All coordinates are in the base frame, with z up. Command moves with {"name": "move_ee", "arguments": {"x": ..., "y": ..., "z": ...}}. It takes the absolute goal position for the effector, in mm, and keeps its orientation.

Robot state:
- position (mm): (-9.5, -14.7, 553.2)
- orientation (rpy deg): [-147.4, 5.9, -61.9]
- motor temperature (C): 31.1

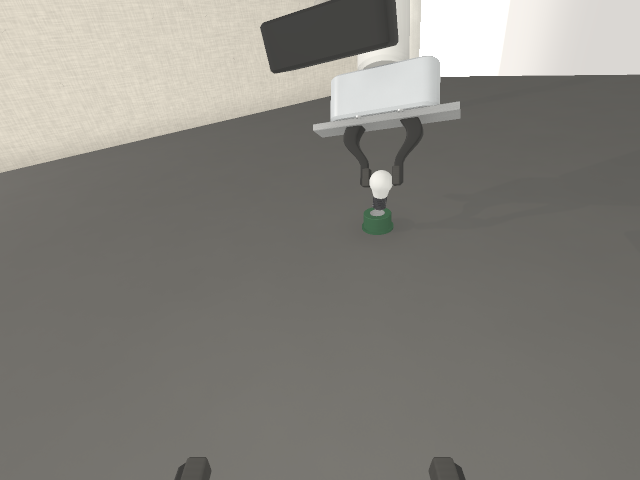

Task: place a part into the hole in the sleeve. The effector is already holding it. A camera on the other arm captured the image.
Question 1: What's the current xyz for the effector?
(-9.5, -14.7, 553.2)
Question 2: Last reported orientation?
[-147.4, 5.9, -61.9]
